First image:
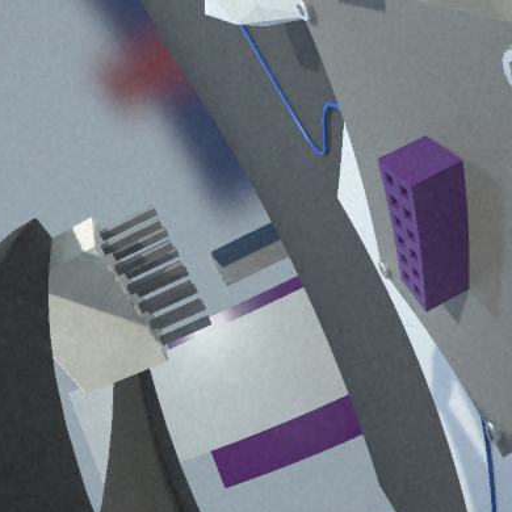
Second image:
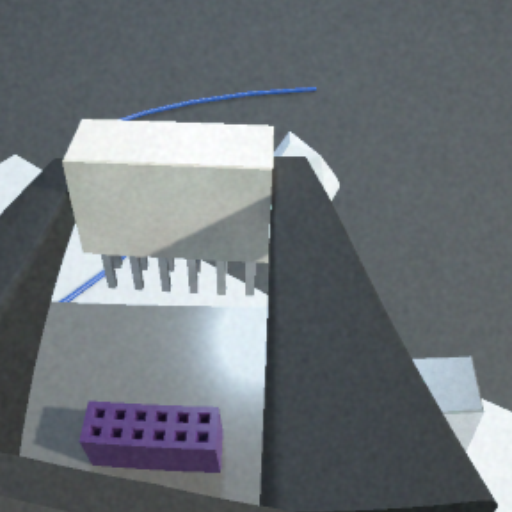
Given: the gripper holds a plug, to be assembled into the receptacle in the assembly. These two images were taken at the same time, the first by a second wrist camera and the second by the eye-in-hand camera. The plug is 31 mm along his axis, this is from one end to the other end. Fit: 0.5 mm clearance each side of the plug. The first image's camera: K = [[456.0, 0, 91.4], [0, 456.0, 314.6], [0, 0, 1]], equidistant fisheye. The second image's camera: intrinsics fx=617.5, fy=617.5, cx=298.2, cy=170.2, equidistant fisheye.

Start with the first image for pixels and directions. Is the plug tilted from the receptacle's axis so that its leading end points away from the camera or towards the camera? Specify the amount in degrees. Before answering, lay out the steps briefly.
If it were straight, the plug would be seen about 97° from end-on
It's seen about 93° from end-on
Its tail end leans 97 - 93 = 4° towards the camera, so its leading end points away from the camera
Final answer: away, 4 deg
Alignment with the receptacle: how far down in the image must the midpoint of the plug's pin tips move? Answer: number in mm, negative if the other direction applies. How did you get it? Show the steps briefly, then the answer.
Leading end at (184, 267), receptacle at (406, 239)
Gap along the axis ≈ 43.1 mm
Pushed straight in, it lands at (379, 171)
Its miss has a component of 72.8 px up in the image
Scale that way ≈ 5.23 px/mm
Offset = 72.8 / 5.23 = 13.9 mm
Final answer: 13.9
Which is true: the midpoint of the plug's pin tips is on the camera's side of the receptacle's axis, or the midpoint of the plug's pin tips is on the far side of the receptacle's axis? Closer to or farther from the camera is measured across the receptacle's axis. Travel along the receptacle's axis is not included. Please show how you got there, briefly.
The first image: leading end at (184, 267), receptacle at (406, 239)
The second image: leading end at (181, 279), receptacle at (148, 425)
Let g be the gap along the axis, d the offset away from the first image's camera, and s the offset downward in the first image
s ≈ -13.9 mm
In the first image it looks 39.2 mm out along the axis: 0.94 g + 0.33 d + 0.03 s = 39.2
In the second image it looks 23.7 mm out along the axis: 0.54 g + 0.81 d - 0.23 s = 23.7
Solving: g = 43.4 mm, d = -3.6 mm
Final answer: camera's side
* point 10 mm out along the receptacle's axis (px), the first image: (364, 260)
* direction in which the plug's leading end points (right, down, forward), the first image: [0.87, -0.40, -0.28]
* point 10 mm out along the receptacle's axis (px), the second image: (140, 402)
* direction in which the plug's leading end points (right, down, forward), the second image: [-0.07, 0.78, 0.62]
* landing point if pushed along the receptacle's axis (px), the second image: (205, 404)
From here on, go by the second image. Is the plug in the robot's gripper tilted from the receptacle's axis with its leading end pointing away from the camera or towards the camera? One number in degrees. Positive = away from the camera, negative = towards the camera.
3
